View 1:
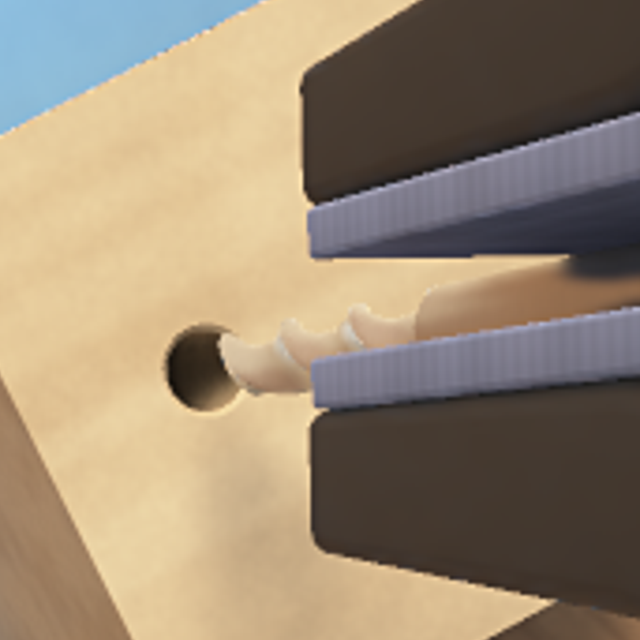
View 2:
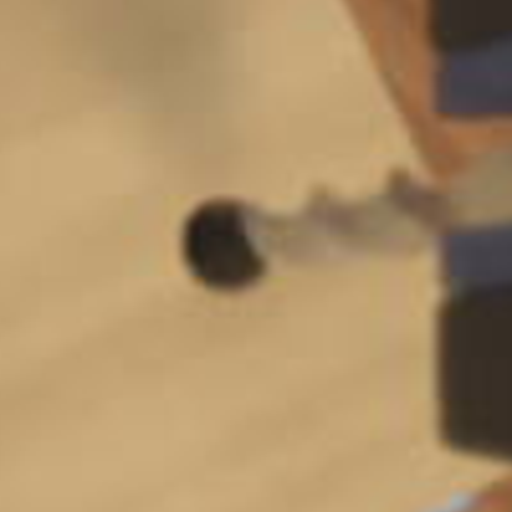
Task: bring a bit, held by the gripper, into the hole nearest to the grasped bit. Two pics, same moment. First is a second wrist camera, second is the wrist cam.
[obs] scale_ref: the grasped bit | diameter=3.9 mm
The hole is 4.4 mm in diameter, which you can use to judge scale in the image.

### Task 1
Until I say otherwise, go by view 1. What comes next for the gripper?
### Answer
It's lined up and straight, so guide it straight in.
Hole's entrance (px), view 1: (207, 370)
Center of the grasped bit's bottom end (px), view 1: (242, 364)
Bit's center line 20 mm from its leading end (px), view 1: (378, 340)
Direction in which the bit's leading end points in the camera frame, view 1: [-0.17, 0.00, 0.99]
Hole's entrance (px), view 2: (227, 241)
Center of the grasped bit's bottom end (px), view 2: (266, 234)
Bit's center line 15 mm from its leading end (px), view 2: (378, 215)
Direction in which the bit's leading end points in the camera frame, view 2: [-0.19, -0.01, 0.98]
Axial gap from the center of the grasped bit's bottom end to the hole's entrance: 6.0 mm
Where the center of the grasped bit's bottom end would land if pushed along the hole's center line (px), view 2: (228, 240)
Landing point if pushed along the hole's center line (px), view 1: (206, 370)
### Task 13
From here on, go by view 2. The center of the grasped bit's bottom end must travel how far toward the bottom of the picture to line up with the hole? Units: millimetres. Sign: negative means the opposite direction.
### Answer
0.0
